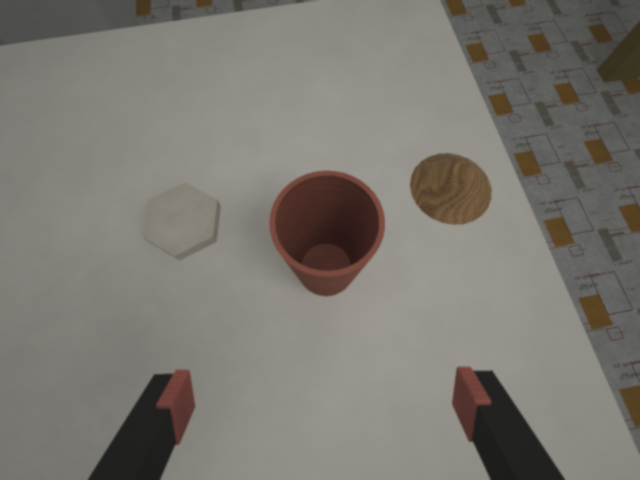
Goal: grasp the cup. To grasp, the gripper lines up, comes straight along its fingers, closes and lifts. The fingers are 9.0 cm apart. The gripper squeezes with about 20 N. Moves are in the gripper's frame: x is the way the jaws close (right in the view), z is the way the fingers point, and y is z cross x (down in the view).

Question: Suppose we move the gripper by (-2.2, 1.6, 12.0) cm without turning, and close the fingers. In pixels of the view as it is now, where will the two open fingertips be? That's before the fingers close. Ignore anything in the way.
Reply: (221, 280) and (355, 278)

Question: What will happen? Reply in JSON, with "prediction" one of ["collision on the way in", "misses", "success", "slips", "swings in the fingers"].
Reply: {"prediction": "collision on the way in"}

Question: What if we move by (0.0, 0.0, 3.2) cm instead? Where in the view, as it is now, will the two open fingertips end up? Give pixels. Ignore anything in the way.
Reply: (217, 335) and (427, 332)

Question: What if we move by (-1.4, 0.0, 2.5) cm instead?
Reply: (178, 345) and (398, 343)

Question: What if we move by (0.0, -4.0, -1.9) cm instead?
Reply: (151, 314) and (494, 310)

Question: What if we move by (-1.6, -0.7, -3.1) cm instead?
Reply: (92, 450) and (436, 446)

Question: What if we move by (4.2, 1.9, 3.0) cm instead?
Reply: (315, 374) and (520, 372)

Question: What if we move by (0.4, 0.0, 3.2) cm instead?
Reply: (226, 335) and (437, 332)

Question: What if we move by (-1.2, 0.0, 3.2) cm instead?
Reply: (189, 336) and (400, 333)

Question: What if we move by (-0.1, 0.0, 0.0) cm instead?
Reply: (189, 388) and (449, 385)
